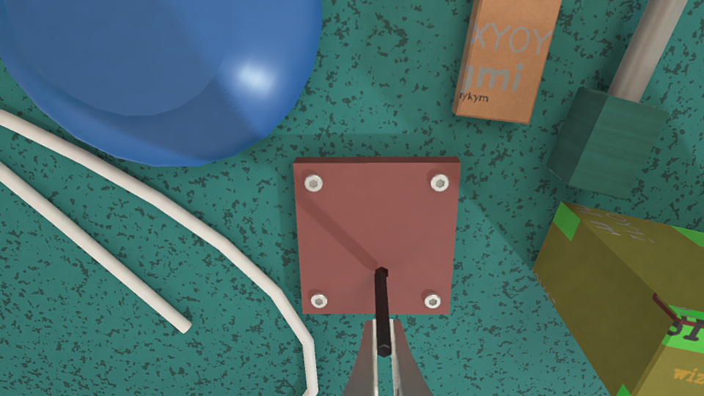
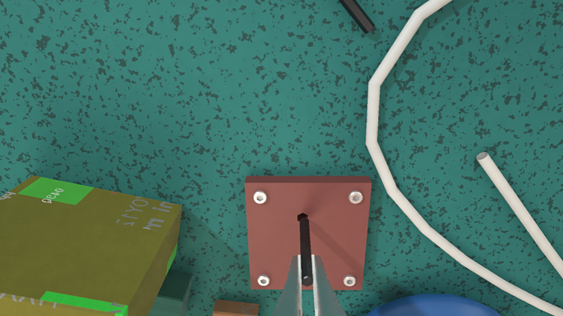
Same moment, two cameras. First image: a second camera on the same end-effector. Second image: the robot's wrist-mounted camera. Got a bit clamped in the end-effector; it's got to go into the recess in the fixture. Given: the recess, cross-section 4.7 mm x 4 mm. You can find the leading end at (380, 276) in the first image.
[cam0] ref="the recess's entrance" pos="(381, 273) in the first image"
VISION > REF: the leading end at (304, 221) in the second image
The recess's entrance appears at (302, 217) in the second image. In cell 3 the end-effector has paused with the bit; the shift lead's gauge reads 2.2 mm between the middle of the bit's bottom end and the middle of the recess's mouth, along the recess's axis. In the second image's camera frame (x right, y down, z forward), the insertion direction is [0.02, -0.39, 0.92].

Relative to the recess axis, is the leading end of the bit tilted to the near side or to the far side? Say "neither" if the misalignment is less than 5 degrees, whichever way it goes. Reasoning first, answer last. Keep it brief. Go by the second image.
If it were straight, the bit would be seen about 33° from end-on
It's seen about 32° from end-on
Its back end leans 33 - 32 = 1° to the near side, so its leading end points to the far side
Answer: neither
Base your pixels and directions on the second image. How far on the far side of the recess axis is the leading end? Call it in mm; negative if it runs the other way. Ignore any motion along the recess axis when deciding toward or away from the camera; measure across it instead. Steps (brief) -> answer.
The second image: leading end at (304, 221), recess at (302, 217)
The first image: leading end at (380, 276), recess at (381, 273)
Let g be the gap along the axis, d the offset away from the second image's camera, and s the offset to the right in the second image
s ≈ 0.5 mm
In the second image it looks 1.4 mm out along the axis: 0.54 g + 0.84 d = 1.4
In the first image it looks 0.9 mm out along the axis: 0.52 g - 0.85 d - 0.01 s = 0.9
Solving: g = 2.2 mm, d = 0.3 mm
Answer: 0.3
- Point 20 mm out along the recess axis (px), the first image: (384, 313)
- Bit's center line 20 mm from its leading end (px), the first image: (382, 318)
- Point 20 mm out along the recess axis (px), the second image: (304, 251)
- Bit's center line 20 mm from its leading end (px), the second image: (305, 255)
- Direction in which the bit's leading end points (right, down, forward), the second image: [0.02, -0.38, 0.92]
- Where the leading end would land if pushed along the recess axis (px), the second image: (304, 218)
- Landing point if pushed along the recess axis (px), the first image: (379, 272)
